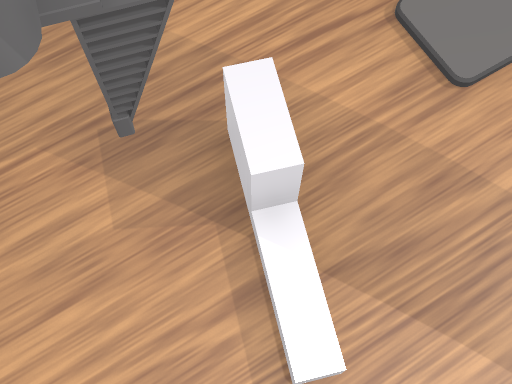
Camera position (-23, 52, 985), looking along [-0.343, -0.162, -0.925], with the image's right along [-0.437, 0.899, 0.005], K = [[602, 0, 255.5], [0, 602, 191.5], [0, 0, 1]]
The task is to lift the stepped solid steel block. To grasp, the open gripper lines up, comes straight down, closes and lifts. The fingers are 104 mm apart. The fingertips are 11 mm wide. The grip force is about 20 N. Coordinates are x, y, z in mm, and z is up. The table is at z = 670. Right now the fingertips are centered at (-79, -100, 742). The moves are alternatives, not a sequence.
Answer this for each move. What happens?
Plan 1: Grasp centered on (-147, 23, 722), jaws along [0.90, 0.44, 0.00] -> It slips out as the fingers close.
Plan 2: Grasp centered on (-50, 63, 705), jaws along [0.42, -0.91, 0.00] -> The fingers miss it, and close on air.
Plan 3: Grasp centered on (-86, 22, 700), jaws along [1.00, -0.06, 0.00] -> A finger hits the stepped solid steel block on the way in.
